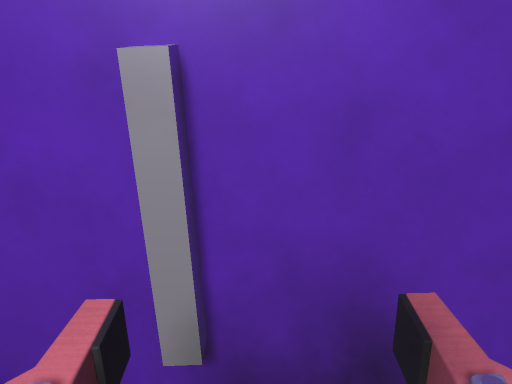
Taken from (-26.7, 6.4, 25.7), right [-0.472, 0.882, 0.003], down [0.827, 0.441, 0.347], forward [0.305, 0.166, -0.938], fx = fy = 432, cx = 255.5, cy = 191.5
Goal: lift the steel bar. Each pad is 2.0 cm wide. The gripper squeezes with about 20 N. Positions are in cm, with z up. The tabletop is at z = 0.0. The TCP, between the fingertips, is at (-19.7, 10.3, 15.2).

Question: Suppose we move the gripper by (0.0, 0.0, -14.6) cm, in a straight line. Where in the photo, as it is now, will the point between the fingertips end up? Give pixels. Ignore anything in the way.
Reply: (257, 172)

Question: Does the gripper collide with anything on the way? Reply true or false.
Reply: true

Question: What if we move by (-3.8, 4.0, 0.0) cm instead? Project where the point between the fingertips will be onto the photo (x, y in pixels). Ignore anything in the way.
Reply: (452, 280)

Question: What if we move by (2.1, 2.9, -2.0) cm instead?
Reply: (302, 361)
